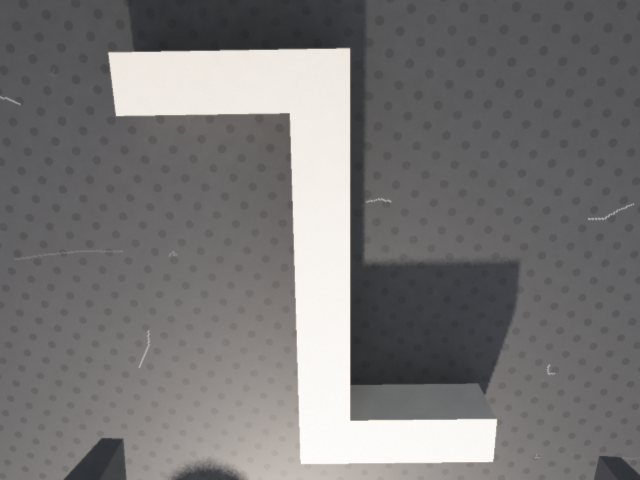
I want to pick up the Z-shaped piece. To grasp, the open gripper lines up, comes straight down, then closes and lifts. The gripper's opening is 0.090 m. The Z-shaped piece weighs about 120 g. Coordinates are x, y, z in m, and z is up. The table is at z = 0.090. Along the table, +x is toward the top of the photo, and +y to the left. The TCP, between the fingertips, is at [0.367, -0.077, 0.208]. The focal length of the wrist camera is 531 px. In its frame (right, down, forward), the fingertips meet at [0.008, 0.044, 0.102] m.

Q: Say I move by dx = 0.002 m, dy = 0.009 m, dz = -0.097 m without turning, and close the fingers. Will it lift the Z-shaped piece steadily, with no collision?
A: Yes
